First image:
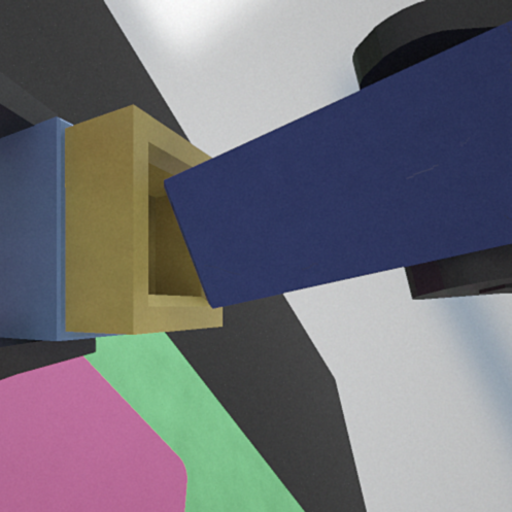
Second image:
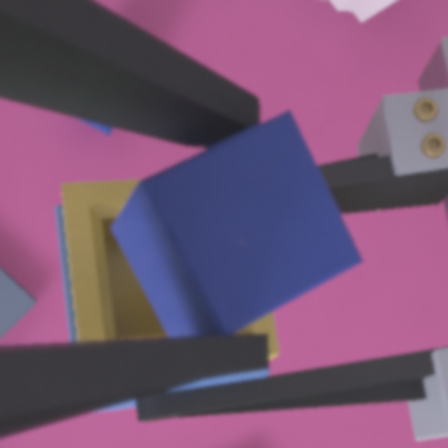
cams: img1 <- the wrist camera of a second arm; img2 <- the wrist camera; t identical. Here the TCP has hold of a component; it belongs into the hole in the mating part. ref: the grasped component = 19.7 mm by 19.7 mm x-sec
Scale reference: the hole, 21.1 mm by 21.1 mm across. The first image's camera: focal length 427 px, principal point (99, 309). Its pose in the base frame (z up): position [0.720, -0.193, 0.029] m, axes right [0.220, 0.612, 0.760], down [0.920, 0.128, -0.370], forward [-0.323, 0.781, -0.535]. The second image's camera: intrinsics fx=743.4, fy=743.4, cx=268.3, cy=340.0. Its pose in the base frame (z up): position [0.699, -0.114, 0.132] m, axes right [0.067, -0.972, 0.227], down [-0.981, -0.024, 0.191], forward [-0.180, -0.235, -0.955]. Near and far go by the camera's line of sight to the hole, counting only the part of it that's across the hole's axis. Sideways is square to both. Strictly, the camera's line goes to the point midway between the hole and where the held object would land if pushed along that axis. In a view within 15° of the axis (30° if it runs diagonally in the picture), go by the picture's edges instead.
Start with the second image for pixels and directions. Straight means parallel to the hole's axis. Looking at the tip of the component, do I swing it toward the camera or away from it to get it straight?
Toward
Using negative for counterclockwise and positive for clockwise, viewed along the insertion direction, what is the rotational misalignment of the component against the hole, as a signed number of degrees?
-22.3°
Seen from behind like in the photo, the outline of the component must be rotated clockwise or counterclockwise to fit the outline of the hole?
clockwise
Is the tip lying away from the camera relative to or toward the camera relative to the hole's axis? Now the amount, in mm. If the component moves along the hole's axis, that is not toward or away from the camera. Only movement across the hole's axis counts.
away, 1.8 mm
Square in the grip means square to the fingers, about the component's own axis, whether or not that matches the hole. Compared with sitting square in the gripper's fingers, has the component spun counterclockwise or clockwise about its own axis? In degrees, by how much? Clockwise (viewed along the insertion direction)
counterclockwise, 26.0 degrees
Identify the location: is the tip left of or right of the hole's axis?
right
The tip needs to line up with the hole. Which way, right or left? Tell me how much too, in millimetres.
left, 2.4 mm
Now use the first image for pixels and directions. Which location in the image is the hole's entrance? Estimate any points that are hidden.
(185, 235)
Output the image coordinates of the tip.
(208, 231)
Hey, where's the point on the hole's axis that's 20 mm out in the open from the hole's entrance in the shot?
(311, 220)
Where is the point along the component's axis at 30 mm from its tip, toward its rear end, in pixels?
(441, 150)
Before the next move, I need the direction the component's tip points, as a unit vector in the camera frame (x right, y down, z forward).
[-0.75, 0.20, 0.62]
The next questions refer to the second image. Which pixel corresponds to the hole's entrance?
(171, 269)
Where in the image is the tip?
(193, 256)
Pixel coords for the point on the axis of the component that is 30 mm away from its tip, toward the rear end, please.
(238, 232)
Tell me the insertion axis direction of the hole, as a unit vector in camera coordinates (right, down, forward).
[-0.23, 0.19, 0.95]
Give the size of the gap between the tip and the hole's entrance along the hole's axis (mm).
5.4 mm
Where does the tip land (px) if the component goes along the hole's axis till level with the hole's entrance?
(188, 265)
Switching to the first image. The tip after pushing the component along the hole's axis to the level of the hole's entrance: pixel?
(177, 234)
